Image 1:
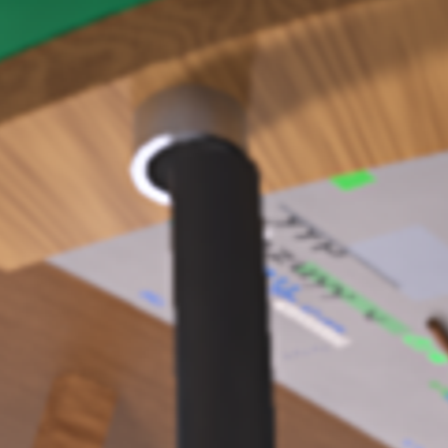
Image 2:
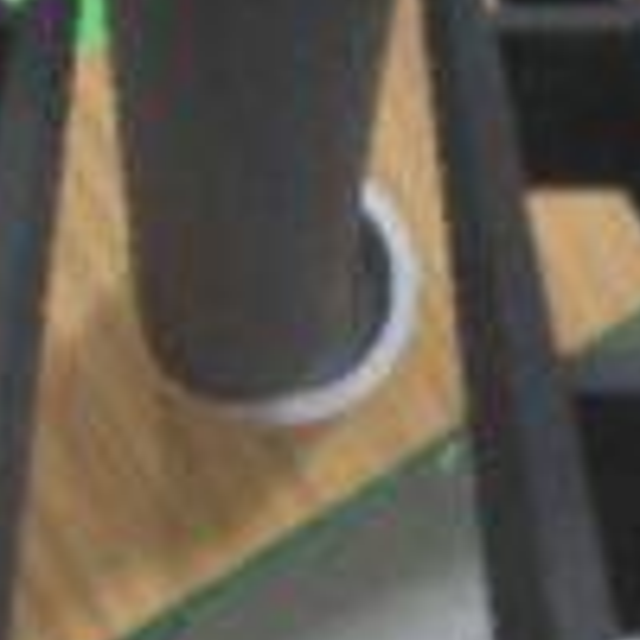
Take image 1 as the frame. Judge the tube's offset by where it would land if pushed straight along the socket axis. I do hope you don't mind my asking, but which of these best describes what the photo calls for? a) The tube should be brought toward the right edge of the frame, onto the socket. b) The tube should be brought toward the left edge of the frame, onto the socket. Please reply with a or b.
b
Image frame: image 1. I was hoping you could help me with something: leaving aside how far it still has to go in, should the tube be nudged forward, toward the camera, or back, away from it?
back
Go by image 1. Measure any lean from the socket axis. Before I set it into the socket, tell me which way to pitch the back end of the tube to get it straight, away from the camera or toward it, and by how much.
Toward the camera by 10°
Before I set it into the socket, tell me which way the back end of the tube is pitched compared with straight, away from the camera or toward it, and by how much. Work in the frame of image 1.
Away from the camera by 10°
